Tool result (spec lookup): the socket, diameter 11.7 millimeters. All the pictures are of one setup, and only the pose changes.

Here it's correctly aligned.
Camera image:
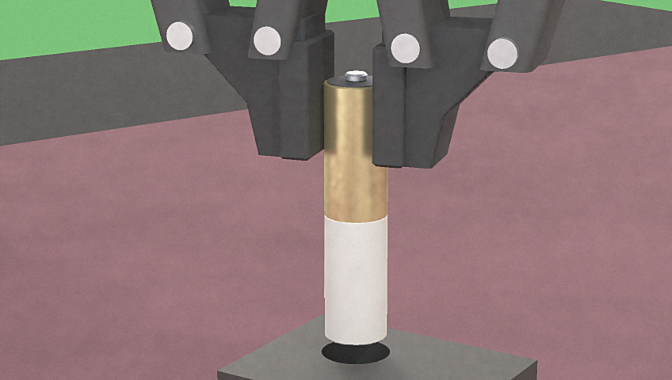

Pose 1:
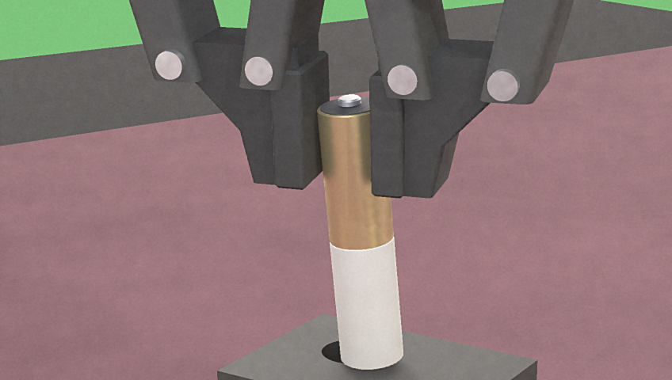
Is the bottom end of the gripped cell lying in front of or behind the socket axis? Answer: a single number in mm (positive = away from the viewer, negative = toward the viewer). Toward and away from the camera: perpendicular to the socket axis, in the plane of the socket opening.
-4.4

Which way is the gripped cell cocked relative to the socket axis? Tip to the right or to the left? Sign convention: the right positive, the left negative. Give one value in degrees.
4.9
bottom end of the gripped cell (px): (372, 357)

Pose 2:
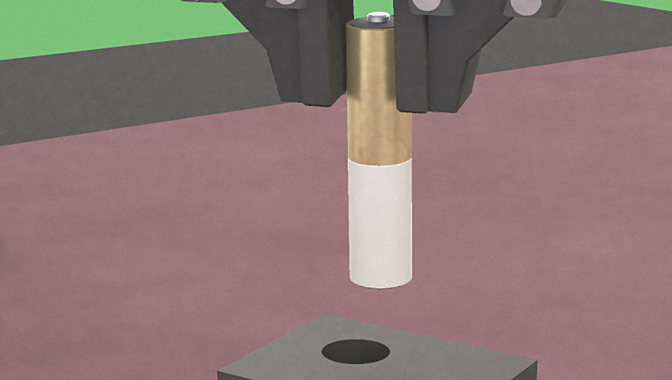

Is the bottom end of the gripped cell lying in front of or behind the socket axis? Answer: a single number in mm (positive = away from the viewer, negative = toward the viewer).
1.3

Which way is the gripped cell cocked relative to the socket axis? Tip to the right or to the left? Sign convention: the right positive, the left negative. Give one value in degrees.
0.8
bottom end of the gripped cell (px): (380, 279)

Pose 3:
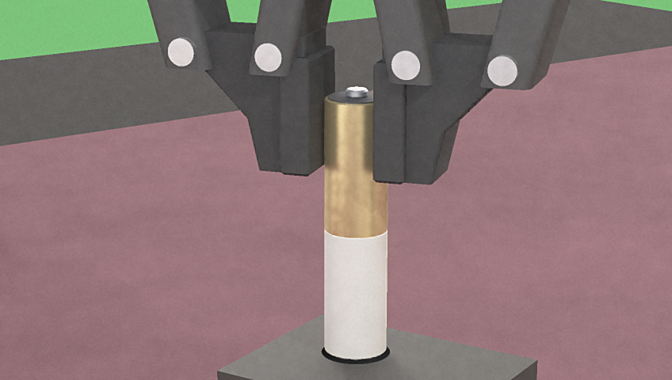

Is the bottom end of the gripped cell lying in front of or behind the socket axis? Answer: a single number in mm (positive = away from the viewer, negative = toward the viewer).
0.4

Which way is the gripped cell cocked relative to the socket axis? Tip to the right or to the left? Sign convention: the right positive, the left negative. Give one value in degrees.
-0.2
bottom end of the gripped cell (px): (355, 349)

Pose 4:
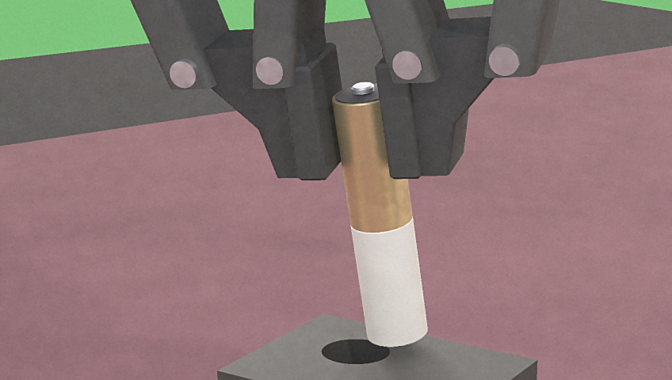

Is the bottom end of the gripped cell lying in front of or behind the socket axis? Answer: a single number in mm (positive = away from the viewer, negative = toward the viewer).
4.1

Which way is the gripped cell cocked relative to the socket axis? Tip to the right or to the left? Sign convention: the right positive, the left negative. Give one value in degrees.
7.8
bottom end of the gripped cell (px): (397, 334)

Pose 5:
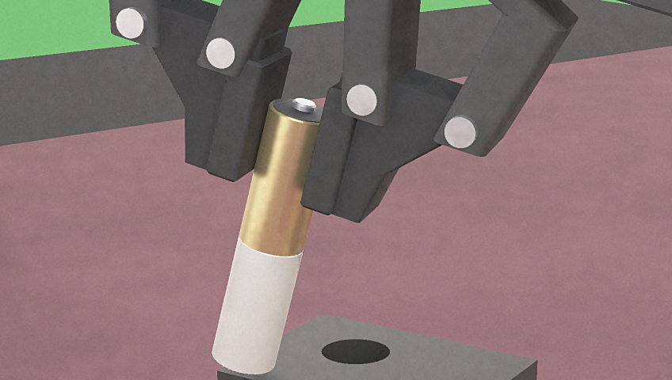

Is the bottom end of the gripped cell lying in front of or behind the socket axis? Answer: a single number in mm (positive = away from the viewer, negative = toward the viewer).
-9.6

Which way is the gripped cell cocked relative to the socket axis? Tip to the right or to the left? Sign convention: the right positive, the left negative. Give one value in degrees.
-13.3
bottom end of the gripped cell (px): (243, 360)

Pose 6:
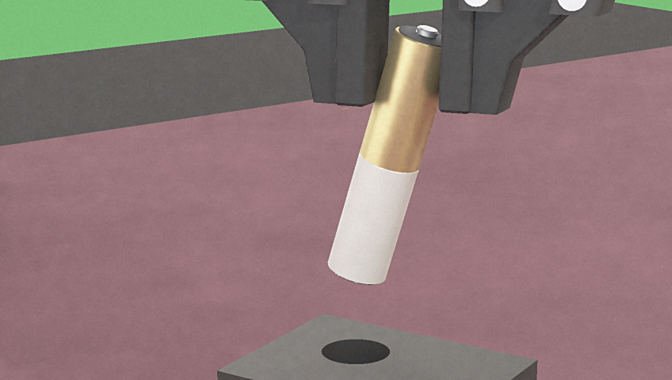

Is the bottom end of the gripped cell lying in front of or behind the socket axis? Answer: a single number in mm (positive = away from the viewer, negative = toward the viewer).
10.2

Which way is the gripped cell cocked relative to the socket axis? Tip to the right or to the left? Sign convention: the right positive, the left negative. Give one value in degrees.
-15.1
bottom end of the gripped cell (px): (356, 272)

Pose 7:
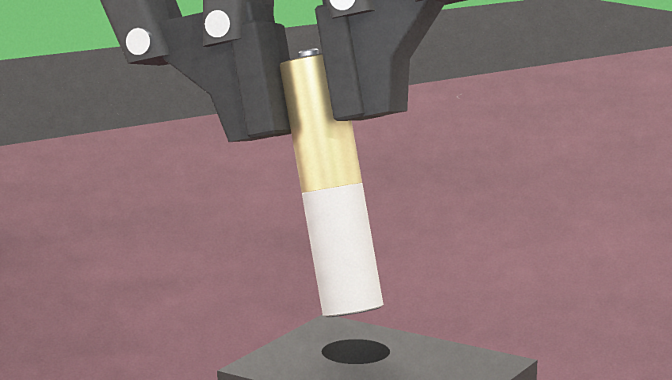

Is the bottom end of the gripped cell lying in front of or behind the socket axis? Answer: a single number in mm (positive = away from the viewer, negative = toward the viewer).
2.0

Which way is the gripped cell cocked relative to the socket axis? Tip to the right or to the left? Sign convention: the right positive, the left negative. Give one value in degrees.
9.9
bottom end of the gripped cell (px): (353, 312)
